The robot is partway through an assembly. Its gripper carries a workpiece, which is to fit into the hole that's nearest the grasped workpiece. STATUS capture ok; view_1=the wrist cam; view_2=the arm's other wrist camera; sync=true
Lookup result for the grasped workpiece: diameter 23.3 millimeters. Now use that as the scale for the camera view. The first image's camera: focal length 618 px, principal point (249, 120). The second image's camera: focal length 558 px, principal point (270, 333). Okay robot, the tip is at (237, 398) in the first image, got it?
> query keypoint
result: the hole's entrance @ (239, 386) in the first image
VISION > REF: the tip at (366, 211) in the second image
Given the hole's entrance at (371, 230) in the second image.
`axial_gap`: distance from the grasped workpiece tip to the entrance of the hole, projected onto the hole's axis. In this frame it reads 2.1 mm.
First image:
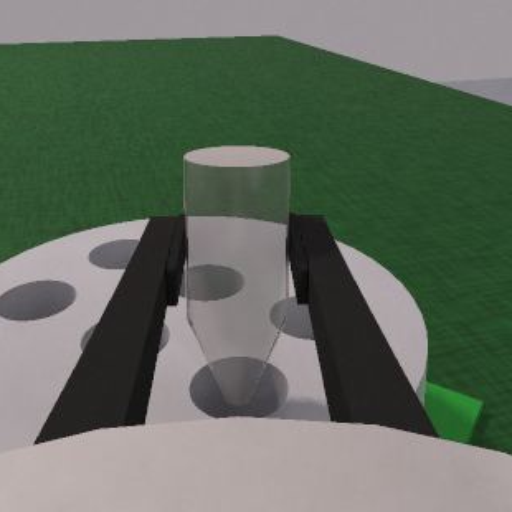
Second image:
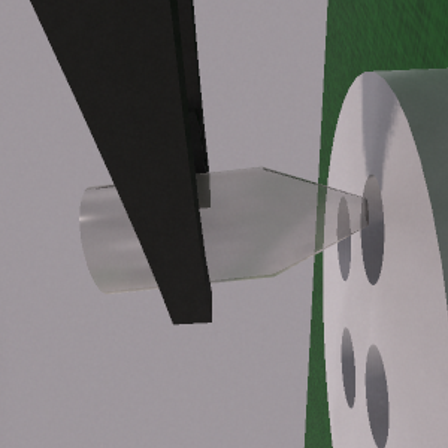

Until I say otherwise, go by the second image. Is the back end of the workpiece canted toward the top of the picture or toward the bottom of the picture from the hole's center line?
Down
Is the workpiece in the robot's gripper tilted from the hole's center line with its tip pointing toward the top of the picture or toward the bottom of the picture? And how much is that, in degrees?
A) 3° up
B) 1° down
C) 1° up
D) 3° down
A
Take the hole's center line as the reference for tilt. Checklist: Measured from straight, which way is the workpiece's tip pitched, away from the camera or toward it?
The tip is pitched 4° toward the camera.
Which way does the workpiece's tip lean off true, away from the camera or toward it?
Toward
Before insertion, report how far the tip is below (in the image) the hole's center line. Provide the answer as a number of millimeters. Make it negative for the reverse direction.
-4.0
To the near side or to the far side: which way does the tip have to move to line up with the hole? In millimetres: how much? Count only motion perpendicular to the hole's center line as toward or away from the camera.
5.6 mm to the far side
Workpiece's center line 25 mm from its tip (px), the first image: (237, 296)
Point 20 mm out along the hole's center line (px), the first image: (238, 313)
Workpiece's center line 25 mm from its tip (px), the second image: (249, 224)
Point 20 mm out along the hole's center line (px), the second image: (281, 235)
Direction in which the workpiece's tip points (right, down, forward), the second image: [0.99, -0.10, -0.06]
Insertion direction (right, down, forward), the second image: [1.00, -0.05, 0.03]
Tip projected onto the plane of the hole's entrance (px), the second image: (376, 211)
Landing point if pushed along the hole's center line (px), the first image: (237, 405)
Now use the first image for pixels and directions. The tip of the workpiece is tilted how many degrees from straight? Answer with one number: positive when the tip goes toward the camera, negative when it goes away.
+6°
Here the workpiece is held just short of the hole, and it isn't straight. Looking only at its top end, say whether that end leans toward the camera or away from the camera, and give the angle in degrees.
Away from the camera, 6°
